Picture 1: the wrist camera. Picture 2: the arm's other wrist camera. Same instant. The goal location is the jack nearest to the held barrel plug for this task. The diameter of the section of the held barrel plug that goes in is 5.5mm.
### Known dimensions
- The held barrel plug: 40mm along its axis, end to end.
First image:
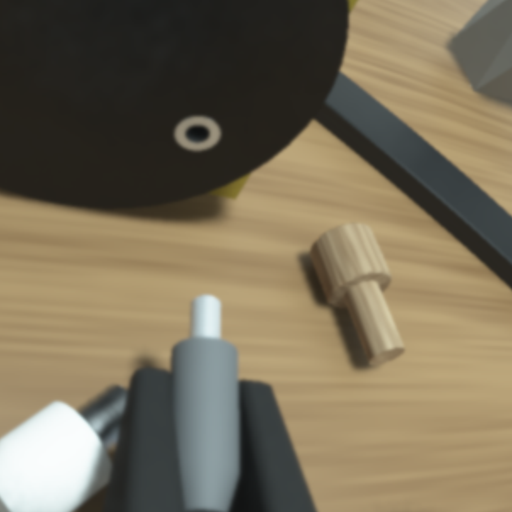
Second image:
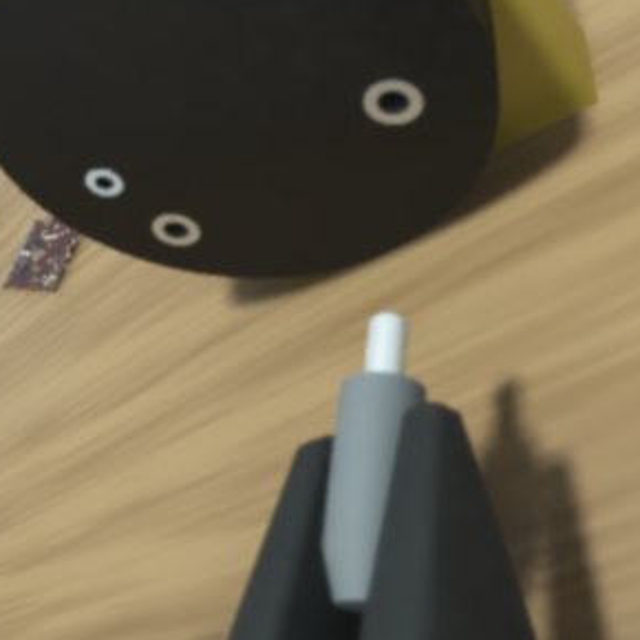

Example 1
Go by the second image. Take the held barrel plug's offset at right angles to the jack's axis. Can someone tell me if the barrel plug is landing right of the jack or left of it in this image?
It's landing right of it.
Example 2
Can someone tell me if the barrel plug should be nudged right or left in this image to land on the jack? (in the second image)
It should be nudged left.
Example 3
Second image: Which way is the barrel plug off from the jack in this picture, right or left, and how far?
Right, 1 mm
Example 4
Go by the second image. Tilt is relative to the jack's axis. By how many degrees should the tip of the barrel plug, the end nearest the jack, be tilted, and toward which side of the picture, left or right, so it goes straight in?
3° to the left
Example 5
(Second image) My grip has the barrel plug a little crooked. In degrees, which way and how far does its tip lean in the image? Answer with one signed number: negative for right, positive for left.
-3°
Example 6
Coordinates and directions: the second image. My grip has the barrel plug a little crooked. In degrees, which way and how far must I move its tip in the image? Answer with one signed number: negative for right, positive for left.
3°
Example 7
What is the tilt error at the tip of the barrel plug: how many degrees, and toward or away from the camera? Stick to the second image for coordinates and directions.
2° toward the camera
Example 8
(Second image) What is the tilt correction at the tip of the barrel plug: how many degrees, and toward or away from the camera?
2° away from the camera
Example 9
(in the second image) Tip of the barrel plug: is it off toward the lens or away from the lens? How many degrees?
Toward the lens, 2°
